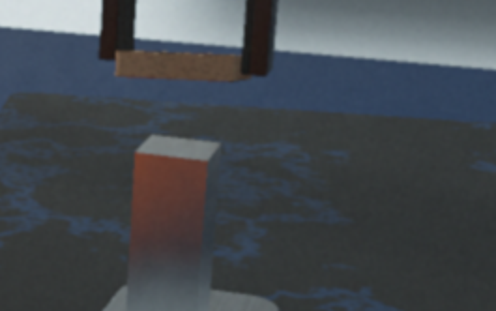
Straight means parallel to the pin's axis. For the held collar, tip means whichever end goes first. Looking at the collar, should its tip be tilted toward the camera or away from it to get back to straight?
away
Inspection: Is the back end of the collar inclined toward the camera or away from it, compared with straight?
The back end is inclined 10° away from the camera.
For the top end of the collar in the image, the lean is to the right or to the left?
left
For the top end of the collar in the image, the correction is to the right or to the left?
right
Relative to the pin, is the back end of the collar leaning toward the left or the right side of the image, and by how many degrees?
Toward the left side, 2 degrees
